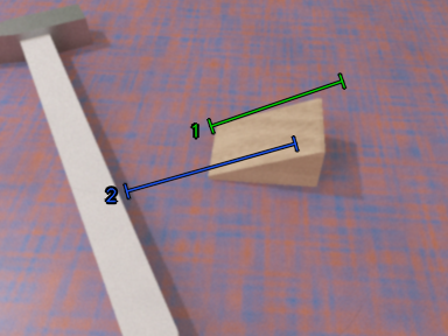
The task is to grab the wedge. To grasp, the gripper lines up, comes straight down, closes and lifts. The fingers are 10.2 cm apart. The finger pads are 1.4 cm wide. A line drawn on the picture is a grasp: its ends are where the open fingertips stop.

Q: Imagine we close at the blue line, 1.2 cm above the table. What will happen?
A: A finger hits the wedge on the way in.
